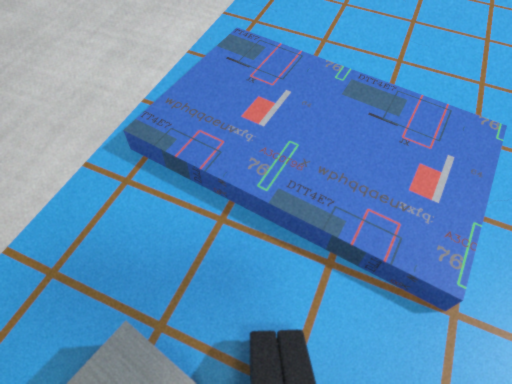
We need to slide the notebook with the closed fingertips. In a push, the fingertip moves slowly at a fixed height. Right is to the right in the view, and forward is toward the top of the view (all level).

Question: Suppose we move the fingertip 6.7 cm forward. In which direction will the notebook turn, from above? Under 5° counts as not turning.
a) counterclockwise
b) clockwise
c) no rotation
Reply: b

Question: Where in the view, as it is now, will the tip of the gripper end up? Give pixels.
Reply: [271, 164]
